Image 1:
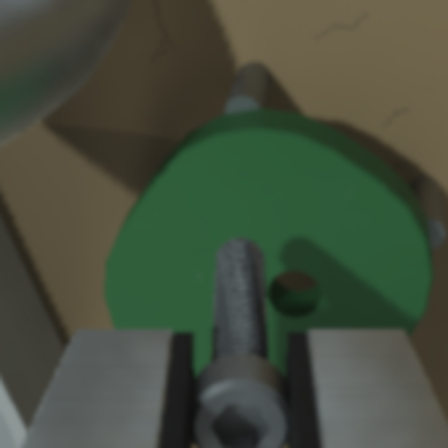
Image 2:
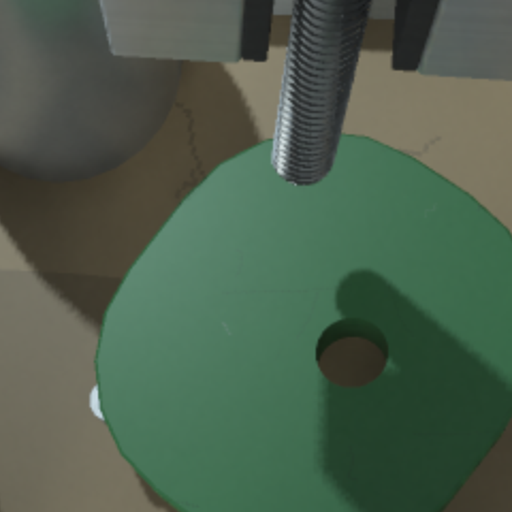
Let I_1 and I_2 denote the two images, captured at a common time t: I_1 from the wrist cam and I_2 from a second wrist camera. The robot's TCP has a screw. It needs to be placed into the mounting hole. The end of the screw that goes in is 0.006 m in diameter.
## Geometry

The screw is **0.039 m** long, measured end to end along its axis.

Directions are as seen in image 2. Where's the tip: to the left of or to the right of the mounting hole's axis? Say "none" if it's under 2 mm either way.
Left
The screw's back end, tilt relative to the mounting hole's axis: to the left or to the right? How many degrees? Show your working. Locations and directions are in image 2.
Tip at [302, 158]
20 mm back along its center line: [324, 43]
If it were straight, that would be at [292, 62]
The difference has a component of 32.9 px to the right
At about 12.63 px/mm, that's 32.9 / 12.63 = 2.6 mm
Its back end leans asin(2.6 / 20) = 7° that way, so its tip points to the left
=> Right, 7°
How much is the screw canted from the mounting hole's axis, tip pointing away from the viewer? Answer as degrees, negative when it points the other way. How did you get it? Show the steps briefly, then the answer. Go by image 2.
Tip at [302, 158]
20 mm back along its center line: [324, 43]
If it were straight, that would be at [292, 62]
The difference has a component of 15.5 px away from the viewer
At about 11.69 px/mm, that's 15.5 / 11.69 = 1.3 mm
Its back end leans asin(1.3 / 20) = 4° that way, so its tip points toward the viewer
=> -4
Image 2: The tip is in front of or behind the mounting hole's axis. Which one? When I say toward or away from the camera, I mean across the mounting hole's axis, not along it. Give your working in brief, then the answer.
Image 2: tip at [302, 158], mounting hole at [351, 352]
Image 1: tip at [240, 258], mounting hole at [294, 294]
Let g be the gap along the axis, d the offset away from image 2's camera, and s the offset to the right in image 2
s ≈ -3.5 mm
In image 2 it looks 18.5 mm out along the axis: 0.25 g + 0.97 d + 0.05 s = 18.5
In image 1 it looks -3.2 mm out along the axis: 0.49 g - 0.84 d - 0.22 s = -3.2
Solving: g = 17.3 mm, d = 14.8 mm
=> Behind
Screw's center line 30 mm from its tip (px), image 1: [240, 377]
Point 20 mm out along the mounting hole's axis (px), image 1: [281, 371]
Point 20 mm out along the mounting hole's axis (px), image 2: [350, 297]
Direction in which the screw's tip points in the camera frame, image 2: [0.05, 0.21, 0.98]
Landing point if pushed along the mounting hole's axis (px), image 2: [309, 221]
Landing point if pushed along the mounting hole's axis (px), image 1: [255, 200]
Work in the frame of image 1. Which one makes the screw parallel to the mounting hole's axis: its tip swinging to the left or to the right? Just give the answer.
Right
